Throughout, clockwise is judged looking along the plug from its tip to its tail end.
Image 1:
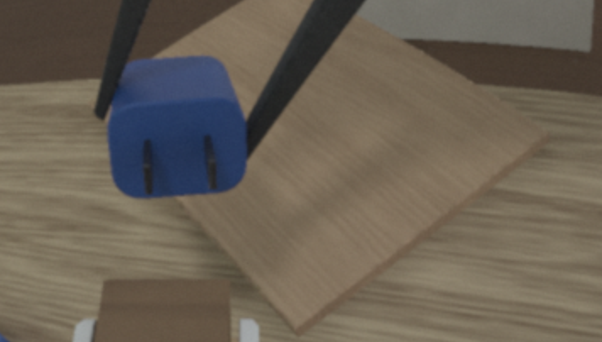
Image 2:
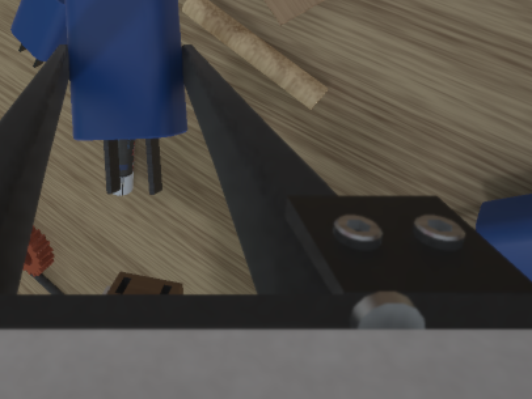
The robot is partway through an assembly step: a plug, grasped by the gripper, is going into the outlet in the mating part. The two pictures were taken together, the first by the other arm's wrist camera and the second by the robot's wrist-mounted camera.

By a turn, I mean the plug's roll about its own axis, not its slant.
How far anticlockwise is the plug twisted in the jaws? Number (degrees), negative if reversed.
25
